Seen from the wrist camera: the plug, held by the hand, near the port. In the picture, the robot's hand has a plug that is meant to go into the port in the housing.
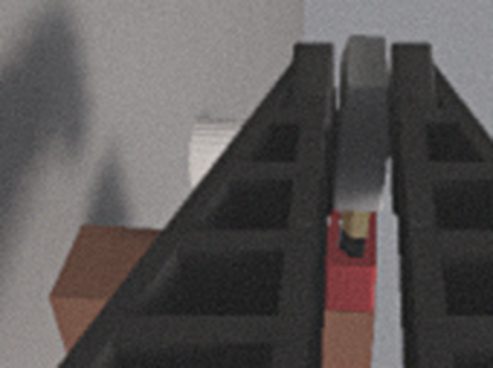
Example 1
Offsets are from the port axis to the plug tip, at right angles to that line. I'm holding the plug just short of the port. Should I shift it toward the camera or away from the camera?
I should shift it away from the camera.

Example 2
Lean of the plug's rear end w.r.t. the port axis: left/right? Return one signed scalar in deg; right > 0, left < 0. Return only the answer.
2

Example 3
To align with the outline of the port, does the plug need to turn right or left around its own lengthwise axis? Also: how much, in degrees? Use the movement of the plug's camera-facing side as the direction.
Left, 2 degrees

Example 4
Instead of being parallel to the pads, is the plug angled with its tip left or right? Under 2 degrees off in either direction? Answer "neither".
Left

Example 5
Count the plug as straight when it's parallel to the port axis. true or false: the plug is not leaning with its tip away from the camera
false

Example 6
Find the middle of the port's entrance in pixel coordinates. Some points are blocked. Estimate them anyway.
[352, 229]

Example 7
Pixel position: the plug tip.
[354, 208]

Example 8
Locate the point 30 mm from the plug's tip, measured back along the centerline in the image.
[366, 75]

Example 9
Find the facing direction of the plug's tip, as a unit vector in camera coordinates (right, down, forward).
[-0.07, 0.77, 0.63]

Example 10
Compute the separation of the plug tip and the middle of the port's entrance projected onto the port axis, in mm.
11.9 mm

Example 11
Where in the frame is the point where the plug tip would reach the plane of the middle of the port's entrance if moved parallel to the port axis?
[352, 254]

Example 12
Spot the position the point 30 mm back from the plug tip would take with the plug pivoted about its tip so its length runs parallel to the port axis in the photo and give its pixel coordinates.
[359, 70]
